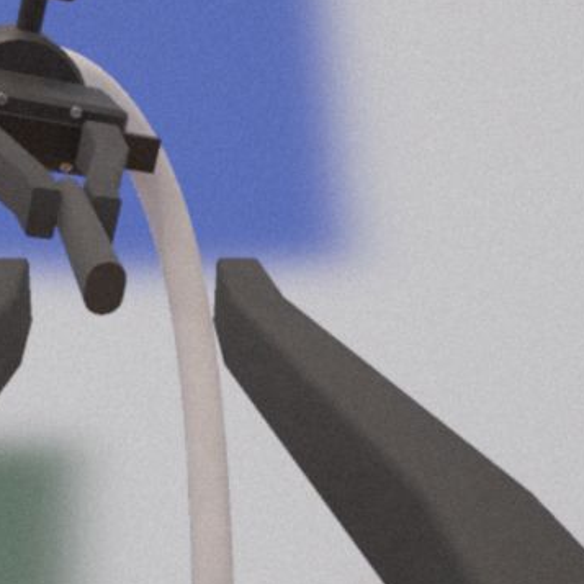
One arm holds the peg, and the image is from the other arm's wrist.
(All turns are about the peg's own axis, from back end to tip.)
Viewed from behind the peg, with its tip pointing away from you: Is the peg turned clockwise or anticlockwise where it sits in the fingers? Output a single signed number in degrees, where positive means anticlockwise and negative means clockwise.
-2
